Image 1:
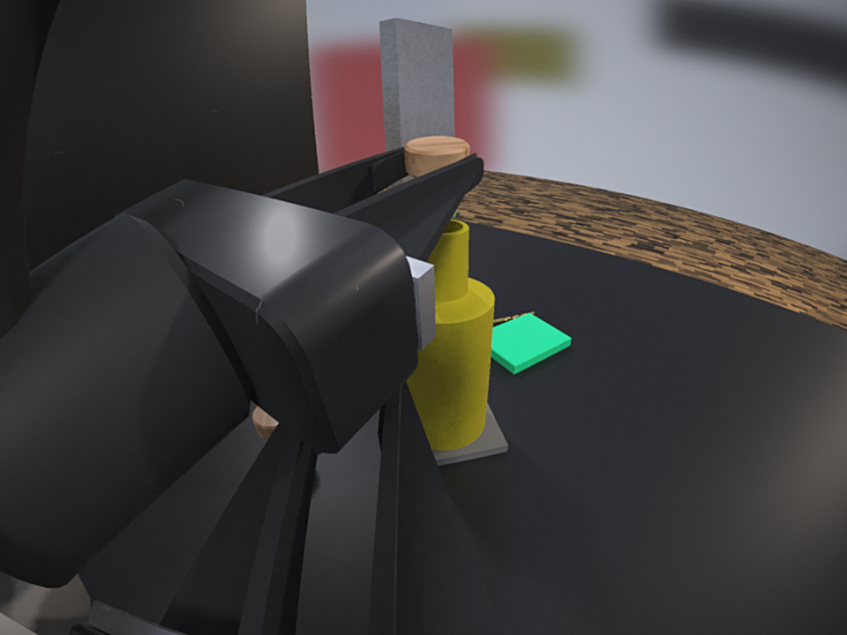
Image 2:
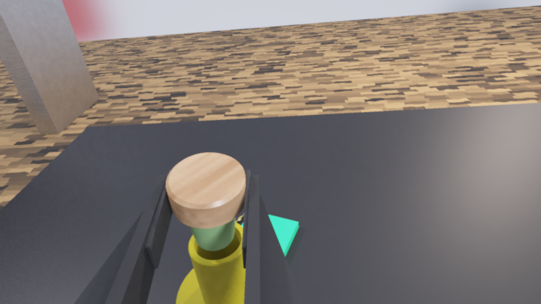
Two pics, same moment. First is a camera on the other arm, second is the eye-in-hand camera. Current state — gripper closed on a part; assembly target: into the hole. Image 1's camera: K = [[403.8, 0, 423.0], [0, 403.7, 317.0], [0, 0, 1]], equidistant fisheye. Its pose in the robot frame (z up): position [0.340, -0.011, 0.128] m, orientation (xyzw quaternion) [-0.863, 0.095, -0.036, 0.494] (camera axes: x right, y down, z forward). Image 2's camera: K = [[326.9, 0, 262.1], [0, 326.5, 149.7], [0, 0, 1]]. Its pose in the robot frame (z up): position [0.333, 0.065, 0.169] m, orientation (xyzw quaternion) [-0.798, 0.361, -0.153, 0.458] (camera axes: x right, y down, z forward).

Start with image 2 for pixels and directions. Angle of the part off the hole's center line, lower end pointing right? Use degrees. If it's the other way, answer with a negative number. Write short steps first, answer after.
Lower end at (214, 233)
20 mm back along its center line: (208, 195)
If it were straight, that would be at (204, 190)
The difference has a component of 2.8 px right
At about 3.19 px/mm, that's 2.8 / 3.19 = 0.9 mm
Its top leans asin(0.9 / 20) = 3° that way, so its lower end points left
Answer: -3
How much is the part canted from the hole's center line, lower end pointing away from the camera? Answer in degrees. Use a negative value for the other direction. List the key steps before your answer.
If it were straight, the part would be seen about 45° from end-on
It's seen about 36° from end-on
Its top leans 45 - 36 = 9° towards the camera, so its lower end points away from the camera
Answer: 9
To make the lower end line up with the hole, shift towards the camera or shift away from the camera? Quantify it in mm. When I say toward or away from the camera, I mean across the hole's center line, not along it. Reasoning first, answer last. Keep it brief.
Image 2: lower end at (214, 233), hole at (217, 240)
Image 1: lower end at (438, 213), hole at (441, 226)
Let g be the gap along the axis, d the offset away from image 2's camera, and s the offset to the right in image 2
s ≈ -0.5 mm
In image 2 it looks 2.6 mm out along the axis: 0.69 g + 0.72 d = 2.6
In image 1 it looks 5.1 mm out along the axis: 0.95 g + 0.29 d - 0.08 s = 5.1
Solving: g = 6.0 mm, d = -2.1 mm
Answer: away, 2.1 mm
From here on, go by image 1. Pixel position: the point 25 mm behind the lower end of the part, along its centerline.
(437, 153)
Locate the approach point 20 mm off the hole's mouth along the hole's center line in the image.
(440, 177)
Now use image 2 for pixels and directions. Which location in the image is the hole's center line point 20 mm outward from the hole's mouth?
(208, 199)
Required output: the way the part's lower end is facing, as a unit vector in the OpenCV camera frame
[0.00, 0.76, 0.64]
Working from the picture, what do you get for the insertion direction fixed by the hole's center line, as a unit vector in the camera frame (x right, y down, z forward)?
[0.09, 0.84, 0.53]
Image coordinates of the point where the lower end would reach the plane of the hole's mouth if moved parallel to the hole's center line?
(217, 245)
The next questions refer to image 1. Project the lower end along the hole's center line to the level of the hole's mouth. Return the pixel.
(438, 227)
